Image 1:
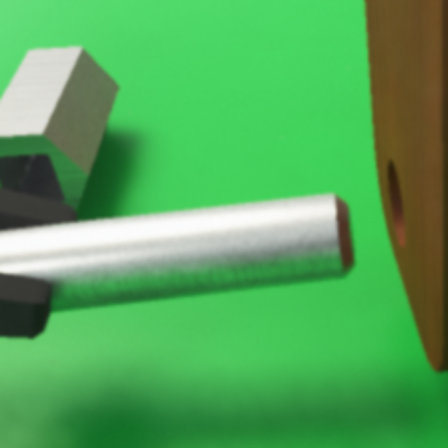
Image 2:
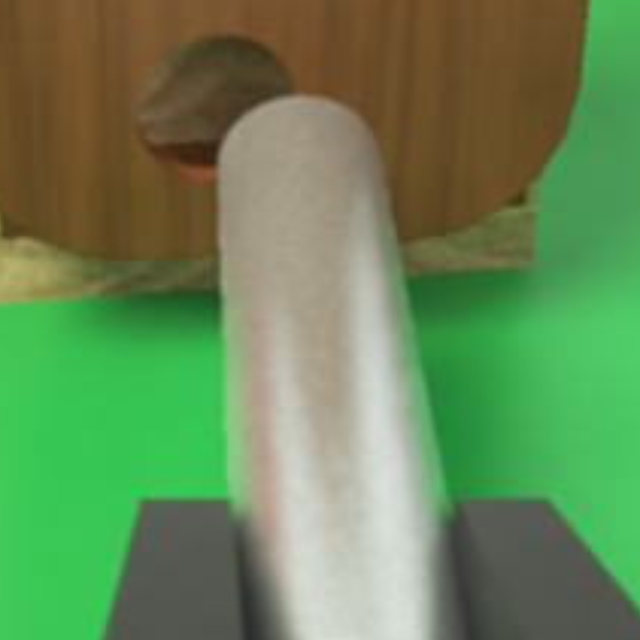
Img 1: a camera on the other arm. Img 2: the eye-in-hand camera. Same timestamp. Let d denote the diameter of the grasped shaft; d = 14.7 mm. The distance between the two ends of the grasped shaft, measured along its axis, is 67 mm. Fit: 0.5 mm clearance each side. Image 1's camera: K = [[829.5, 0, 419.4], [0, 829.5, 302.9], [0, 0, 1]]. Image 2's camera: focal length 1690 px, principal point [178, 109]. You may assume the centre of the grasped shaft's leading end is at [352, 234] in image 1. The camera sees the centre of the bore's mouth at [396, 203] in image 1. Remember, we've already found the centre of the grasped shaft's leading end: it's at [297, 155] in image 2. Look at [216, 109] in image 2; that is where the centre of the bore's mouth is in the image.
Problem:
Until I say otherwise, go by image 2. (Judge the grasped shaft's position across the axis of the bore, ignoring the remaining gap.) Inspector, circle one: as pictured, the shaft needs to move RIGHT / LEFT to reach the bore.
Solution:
Left
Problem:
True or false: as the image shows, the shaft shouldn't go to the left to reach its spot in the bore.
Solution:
False
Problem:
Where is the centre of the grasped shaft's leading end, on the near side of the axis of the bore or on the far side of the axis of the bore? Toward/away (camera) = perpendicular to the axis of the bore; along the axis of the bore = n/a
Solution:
far side
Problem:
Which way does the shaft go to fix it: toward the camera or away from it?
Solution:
Toward the camera, 2.6 mm.
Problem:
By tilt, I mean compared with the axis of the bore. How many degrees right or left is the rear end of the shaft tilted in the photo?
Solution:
7.3° left.
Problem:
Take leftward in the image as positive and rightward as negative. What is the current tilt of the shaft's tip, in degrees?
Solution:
-7.3°
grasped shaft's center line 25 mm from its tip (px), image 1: [206, 251]
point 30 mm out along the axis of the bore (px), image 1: [225, 227]
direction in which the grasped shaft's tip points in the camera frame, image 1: [0.99, -0.12, 0.02]
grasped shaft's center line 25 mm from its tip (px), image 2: [316, 319]
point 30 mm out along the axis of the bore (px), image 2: [266, 275]
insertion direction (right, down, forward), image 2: [-0.11, -0.44, 0.89]
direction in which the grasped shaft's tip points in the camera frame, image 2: [0.00, -0.49, 0.87]
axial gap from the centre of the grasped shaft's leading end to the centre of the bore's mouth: 8.9 mm
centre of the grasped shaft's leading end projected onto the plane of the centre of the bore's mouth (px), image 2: [281, 112]
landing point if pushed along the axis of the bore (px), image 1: [403, 227]
